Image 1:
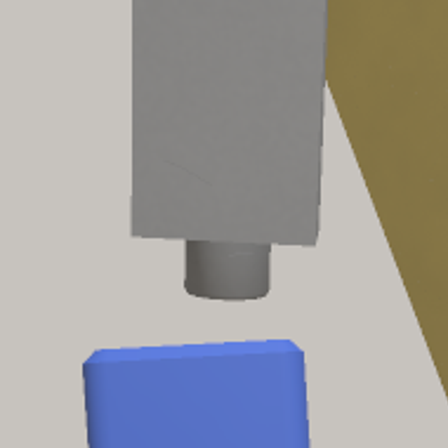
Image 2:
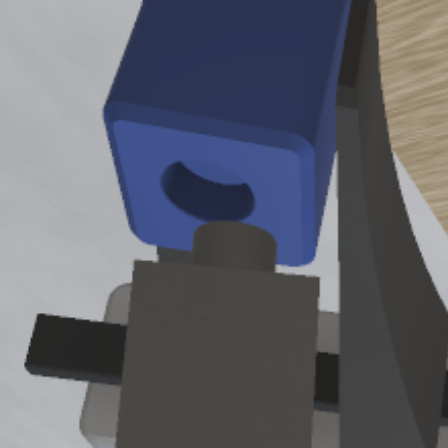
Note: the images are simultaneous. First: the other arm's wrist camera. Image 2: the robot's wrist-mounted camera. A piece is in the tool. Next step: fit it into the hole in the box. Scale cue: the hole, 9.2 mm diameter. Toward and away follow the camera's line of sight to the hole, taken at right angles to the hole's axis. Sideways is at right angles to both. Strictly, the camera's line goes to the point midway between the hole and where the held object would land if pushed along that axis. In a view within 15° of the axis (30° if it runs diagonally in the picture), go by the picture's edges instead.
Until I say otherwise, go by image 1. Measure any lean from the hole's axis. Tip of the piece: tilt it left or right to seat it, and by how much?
Right by 5°
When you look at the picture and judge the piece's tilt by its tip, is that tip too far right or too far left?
The tip is too far left.
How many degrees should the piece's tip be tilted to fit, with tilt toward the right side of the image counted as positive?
5°
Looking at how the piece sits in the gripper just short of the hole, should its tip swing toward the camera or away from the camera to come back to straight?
Its tip should swing 15° toward the camera.
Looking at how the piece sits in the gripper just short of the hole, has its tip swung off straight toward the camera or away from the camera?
Its tip has swung 15° away from the camera.
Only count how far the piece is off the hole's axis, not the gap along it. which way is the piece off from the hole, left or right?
right
